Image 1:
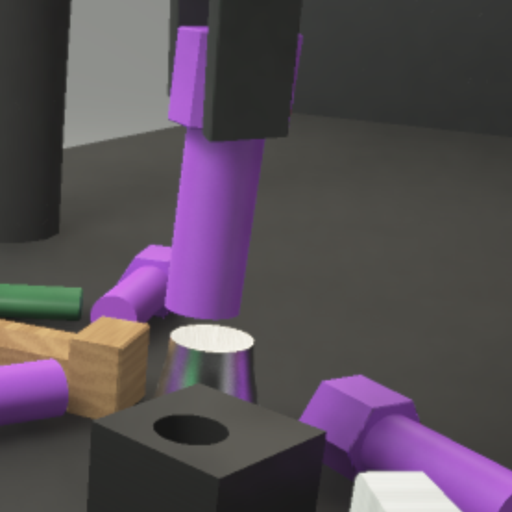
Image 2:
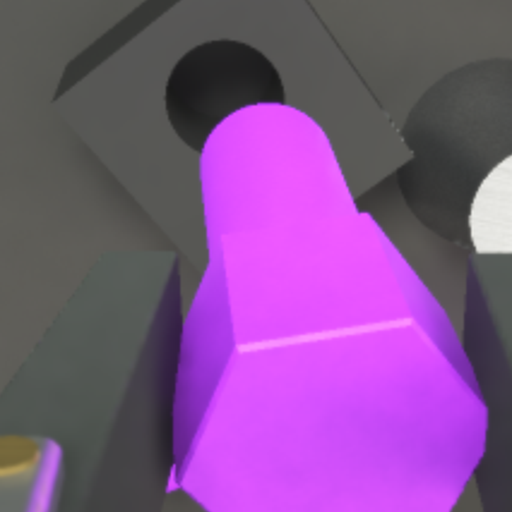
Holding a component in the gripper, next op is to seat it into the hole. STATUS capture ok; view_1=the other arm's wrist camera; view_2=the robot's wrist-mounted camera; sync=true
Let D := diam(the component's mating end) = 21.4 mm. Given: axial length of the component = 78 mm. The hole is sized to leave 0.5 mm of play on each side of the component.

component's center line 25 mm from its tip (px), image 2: (283, 233)
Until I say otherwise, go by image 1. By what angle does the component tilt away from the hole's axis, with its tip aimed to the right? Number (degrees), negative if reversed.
-2
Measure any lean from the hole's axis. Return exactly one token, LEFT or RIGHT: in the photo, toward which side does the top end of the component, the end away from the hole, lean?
RIGHT
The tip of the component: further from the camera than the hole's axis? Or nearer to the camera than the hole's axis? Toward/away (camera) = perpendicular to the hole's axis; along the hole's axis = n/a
further
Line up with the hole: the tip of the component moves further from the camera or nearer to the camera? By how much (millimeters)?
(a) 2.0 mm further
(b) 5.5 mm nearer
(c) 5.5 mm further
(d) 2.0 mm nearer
b
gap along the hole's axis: 36.6 mm
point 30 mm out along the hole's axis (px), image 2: (232, 148)
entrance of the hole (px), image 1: (190, 429)
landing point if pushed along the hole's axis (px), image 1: (191, 422)
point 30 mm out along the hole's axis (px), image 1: (199, 335)
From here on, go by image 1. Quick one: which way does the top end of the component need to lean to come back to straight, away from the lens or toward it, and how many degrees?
Toward the lens, 2°
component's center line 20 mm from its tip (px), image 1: (210, 241)
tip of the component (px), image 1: (201, 308)
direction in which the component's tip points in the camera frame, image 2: [-0.14, -0.54, 0.83]
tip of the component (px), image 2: (267, 169)
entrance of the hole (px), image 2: (225, 101)
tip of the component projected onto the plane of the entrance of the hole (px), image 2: (253, 108)
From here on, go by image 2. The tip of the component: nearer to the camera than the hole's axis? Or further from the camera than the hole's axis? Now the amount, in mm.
2.3 mm further
